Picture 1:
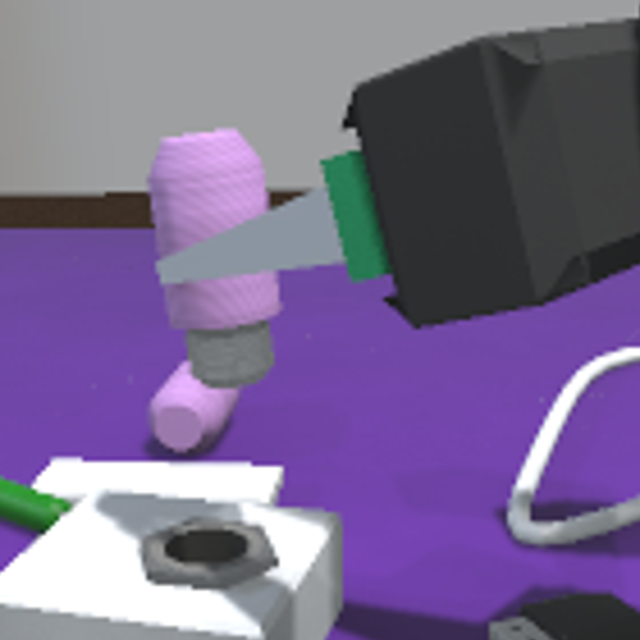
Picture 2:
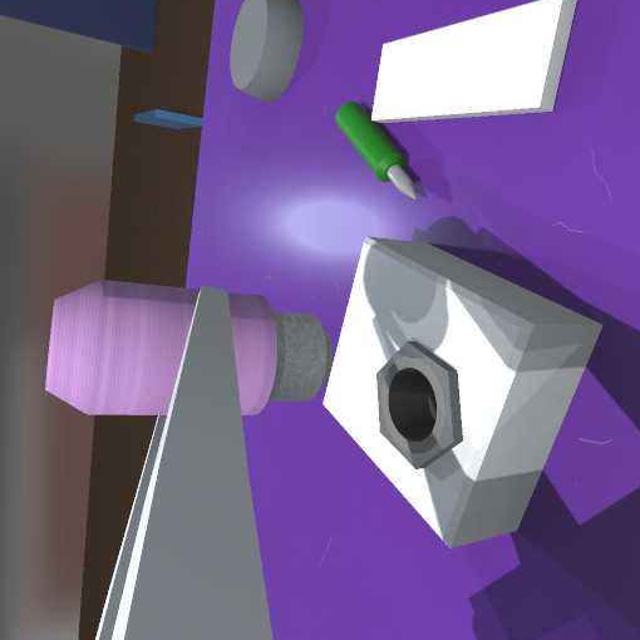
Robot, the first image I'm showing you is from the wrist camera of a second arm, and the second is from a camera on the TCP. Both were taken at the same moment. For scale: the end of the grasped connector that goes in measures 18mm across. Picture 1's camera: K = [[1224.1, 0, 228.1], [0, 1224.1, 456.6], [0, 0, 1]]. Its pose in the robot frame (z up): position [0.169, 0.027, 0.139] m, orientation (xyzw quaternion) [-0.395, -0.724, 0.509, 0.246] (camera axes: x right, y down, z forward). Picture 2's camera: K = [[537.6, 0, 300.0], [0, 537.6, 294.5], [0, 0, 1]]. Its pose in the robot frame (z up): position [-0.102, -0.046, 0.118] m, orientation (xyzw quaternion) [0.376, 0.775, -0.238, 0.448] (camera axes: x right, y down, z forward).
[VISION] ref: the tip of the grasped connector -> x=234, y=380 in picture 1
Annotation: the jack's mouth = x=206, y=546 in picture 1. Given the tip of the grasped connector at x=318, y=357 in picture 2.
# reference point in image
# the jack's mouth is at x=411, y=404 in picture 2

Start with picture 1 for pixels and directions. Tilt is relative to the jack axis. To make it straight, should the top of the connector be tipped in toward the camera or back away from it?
It should be tipped 3.3 degrees in toward the camera.

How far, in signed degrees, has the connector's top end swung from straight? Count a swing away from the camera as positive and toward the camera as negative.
+3.3°

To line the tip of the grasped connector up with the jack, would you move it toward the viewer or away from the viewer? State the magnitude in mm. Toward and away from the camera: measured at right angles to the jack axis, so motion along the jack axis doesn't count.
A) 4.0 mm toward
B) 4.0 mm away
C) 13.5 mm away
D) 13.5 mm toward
D

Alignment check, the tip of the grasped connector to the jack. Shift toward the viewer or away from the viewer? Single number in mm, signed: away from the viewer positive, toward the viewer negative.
-13.5

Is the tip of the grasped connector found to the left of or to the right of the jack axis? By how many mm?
7.7 mm right

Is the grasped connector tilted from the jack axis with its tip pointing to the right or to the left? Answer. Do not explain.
right

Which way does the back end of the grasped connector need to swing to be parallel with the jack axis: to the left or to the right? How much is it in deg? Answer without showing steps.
5.1° right
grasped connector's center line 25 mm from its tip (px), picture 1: x=217, y=264
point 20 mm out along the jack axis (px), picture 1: x=201, y=458
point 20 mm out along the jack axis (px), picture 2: x=344, y=410
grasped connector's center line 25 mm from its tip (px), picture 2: x=200, y=351
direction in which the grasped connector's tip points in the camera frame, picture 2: [0.91, 0.09, 0.40]
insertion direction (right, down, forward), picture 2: [0.87, 0.03, 0.48]
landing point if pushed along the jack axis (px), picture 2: x=434, y=354
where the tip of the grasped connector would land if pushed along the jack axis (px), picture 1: x=240, y=518
